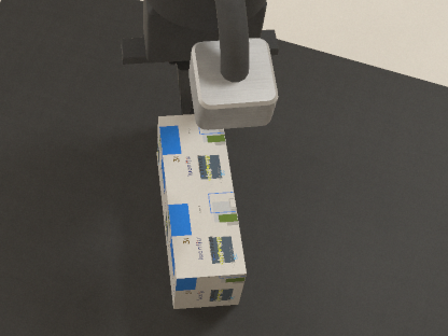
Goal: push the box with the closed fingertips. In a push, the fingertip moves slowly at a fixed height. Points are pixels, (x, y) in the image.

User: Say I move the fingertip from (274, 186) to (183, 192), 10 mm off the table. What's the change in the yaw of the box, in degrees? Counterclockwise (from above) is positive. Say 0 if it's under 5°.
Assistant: 32
